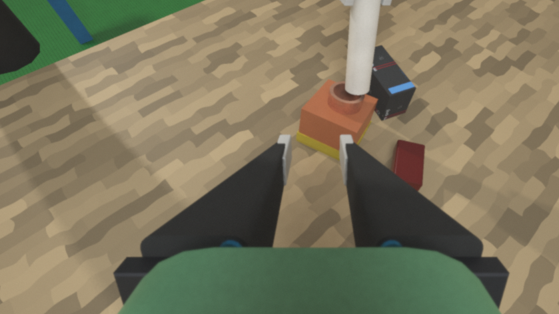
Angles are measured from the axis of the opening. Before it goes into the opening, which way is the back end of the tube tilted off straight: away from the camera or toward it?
The back end is tilted 4° away from the camera.
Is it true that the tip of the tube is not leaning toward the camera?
No
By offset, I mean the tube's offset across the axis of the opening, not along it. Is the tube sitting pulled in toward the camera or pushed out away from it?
Pushed out away from the camera, 5.5 mm.
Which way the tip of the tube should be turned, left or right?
It should be turned to the left.
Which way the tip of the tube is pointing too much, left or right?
It points too much to the right.
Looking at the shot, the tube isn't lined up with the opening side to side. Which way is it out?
Right
